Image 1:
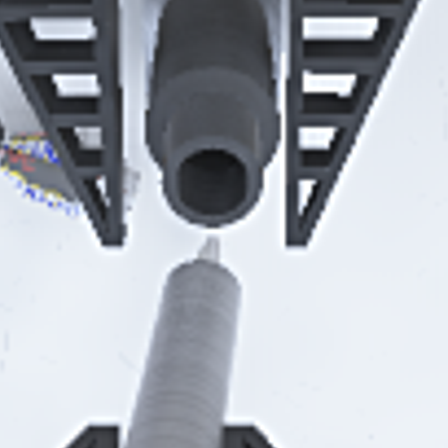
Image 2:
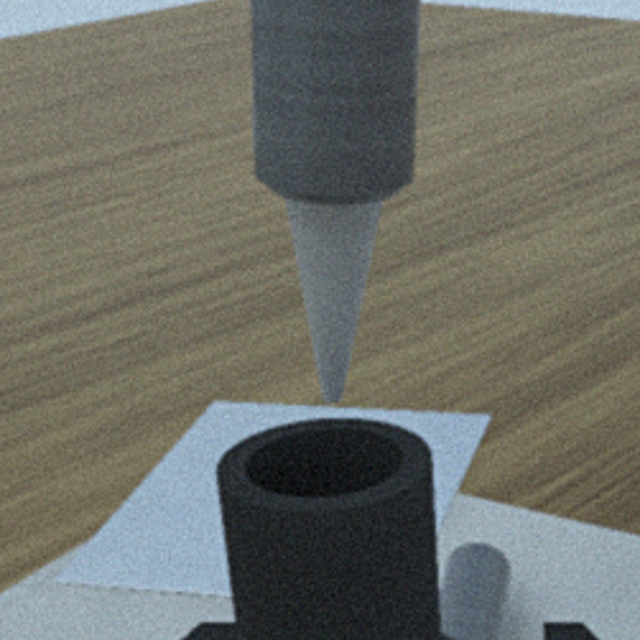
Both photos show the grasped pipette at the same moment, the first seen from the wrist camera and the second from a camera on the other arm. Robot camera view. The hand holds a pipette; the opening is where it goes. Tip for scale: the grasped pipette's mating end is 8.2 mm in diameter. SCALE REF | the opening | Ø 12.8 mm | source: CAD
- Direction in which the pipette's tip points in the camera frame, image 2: [-0.04, 0.88, 0.48]
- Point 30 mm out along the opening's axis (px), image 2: [290, 77]
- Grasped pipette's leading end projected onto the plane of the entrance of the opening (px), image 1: [213, 235]
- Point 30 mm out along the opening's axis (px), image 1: [212, 269]
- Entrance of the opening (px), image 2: [324, 461]
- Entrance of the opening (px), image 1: [212, 182]
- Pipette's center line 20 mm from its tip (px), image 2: [334, 168]
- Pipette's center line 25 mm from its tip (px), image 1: [199, 312]

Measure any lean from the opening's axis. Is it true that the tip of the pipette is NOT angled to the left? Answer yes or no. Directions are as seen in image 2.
no

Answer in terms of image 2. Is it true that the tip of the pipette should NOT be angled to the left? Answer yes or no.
yes
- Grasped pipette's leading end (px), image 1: [213, 238]

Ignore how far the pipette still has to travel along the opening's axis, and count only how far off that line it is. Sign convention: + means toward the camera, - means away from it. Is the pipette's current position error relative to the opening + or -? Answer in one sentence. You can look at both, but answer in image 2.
The error is -.

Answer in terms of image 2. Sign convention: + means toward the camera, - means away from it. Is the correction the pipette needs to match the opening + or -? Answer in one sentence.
The correction is +.
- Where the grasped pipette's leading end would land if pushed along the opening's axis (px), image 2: [333, 411]
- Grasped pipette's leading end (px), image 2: [332, 399]

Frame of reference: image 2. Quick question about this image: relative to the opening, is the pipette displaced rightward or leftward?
It's displaced rightward.
